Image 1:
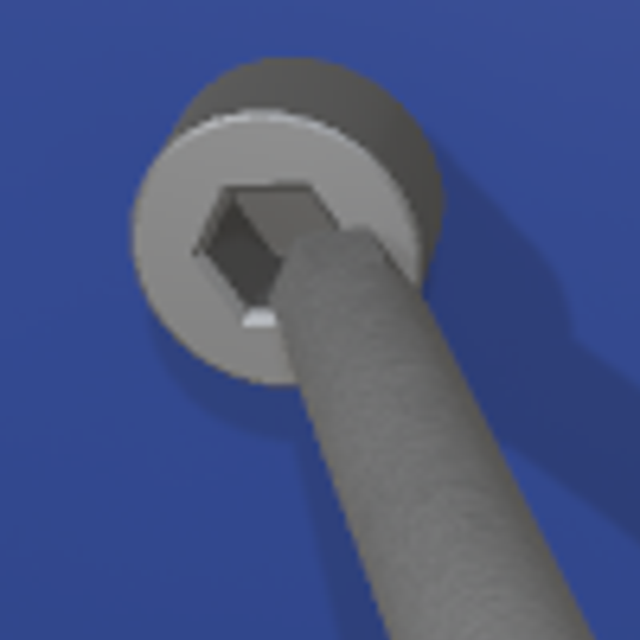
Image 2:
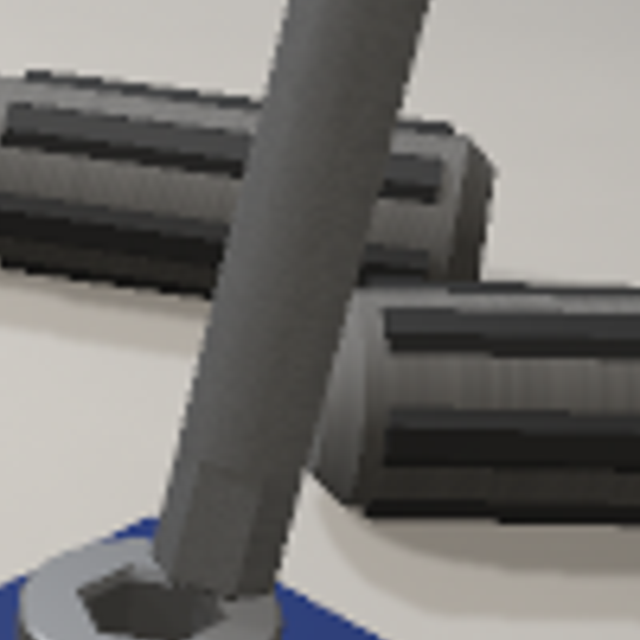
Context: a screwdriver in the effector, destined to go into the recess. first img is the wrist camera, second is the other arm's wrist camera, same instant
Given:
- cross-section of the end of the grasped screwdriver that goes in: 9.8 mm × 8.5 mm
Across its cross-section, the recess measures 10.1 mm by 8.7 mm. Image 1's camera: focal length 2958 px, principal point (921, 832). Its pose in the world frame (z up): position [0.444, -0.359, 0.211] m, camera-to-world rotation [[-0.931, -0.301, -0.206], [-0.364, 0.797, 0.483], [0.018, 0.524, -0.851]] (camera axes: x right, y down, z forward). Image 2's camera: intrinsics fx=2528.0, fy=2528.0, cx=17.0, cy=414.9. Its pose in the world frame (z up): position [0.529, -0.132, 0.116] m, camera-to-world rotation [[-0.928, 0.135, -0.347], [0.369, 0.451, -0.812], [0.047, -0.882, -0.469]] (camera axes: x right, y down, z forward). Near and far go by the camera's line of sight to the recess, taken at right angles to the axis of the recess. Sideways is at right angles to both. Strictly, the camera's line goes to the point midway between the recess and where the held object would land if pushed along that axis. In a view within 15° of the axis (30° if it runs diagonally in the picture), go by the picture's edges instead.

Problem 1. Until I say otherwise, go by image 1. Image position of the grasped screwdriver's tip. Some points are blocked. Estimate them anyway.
(338, 287)
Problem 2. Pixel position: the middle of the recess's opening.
(275, 255)
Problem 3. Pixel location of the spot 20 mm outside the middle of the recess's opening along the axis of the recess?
(223, 368)
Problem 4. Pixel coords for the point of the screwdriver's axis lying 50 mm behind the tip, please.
(460, 568)
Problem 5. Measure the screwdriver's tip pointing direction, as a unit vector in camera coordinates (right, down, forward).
[-0.30, -0.46, 0.84]
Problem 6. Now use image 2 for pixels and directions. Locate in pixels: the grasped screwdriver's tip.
(209, 580)
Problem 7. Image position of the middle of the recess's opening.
(151, 604)
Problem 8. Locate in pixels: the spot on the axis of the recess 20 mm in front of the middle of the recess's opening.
(171, 367)
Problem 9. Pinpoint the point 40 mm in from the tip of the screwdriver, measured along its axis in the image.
(342, 62)
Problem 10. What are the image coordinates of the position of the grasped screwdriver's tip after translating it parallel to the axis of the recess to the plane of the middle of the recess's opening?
(208, 595)
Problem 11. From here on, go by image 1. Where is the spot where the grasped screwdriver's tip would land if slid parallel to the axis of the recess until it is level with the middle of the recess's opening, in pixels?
(341, 280)
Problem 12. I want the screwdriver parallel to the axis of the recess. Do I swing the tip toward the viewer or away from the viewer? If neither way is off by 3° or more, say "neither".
toward
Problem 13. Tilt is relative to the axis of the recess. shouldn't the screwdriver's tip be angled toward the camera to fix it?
yes
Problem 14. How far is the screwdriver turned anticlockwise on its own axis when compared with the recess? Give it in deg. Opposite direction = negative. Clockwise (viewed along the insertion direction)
0
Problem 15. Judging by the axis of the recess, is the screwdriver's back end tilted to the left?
no
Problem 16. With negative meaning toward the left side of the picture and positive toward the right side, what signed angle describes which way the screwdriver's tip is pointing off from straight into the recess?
-13°
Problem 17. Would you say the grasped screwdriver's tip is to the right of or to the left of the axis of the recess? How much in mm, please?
right, 4.7 mm
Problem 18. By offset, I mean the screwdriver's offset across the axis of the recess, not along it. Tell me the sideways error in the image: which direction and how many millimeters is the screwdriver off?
Right, 4.7 mm
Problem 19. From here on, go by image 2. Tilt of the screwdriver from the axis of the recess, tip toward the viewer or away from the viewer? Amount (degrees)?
toward, 14°
